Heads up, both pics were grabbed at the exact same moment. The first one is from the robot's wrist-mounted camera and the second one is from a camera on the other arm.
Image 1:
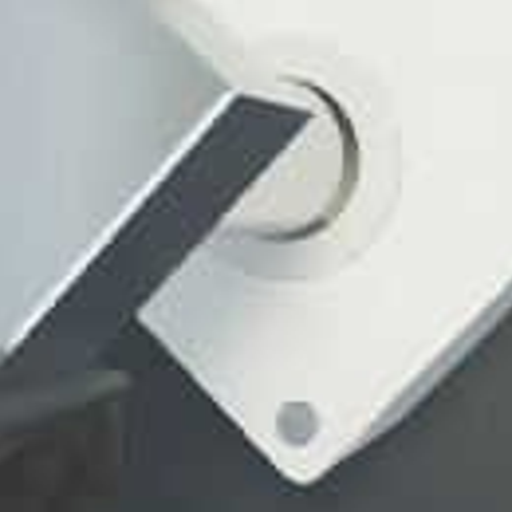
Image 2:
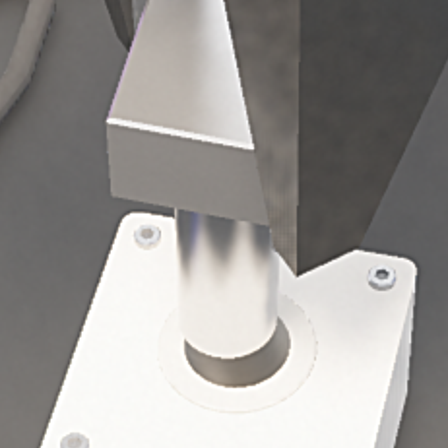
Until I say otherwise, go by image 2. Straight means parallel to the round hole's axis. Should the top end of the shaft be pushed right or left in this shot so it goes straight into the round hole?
Left.

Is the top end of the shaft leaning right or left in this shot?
Right.

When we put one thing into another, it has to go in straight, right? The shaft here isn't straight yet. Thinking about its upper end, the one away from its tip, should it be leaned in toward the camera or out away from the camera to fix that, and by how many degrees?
Out away from the camera, 4 degrees.

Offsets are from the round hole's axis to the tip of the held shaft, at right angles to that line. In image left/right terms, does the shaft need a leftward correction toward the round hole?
No

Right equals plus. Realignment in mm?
1 mm

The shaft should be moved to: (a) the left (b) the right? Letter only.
b

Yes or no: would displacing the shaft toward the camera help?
No

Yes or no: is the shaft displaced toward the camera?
Yes

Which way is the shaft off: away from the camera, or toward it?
toward
